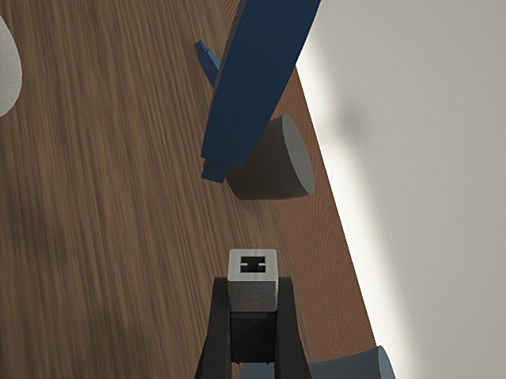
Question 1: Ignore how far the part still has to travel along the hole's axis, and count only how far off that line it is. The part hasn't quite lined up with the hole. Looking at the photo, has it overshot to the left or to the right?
It has overshot to the left.
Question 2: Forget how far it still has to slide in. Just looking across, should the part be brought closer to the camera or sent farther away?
closer
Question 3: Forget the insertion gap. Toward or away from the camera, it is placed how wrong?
Too far away from the camera
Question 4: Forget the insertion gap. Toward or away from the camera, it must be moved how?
Toward the camera
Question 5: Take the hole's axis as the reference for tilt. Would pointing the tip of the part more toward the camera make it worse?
No
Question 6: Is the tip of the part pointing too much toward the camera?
No
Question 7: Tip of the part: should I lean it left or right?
Right.
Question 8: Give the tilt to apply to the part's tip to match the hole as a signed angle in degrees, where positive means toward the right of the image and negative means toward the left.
+17°
